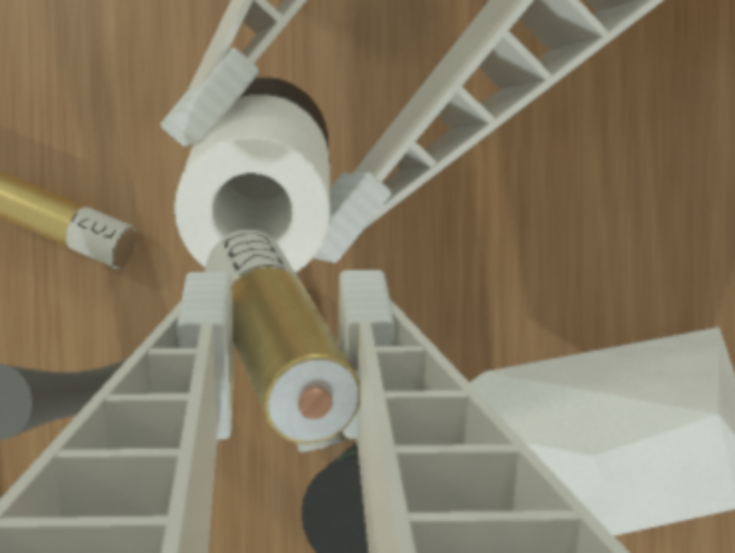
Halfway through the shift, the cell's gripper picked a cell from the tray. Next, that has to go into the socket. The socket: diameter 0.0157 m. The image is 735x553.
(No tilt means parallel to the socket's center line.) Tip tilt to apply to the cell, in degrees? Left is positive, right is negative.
-15°
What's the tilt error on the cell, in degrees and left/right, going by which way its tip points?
15° left
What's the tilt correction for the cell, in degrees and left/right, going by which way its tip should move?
15° right
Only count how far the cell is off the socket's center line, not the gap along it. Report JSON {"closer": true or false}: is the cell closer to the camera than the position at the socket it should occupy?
{"closer": false}
